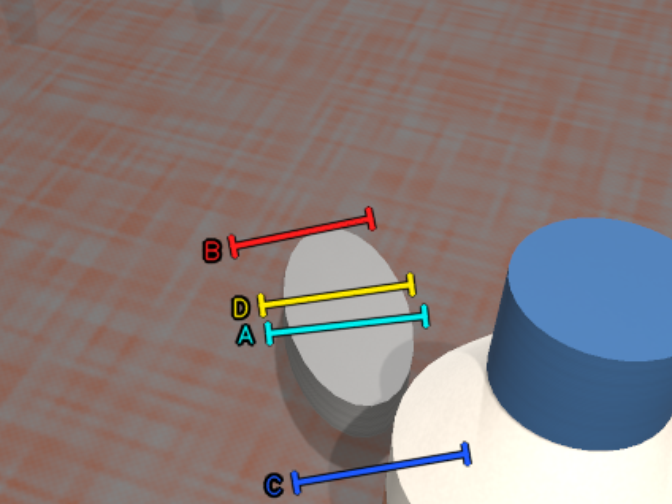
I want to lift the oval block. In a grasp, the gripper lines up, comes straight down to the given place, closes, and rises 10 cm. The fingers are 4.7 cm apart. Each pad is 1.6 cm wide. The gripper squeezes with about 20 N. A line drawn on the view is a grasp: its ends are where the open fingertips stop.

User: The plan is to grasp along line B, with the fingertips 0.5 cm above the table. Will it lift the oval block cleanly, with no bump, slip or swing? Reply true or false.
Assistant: false
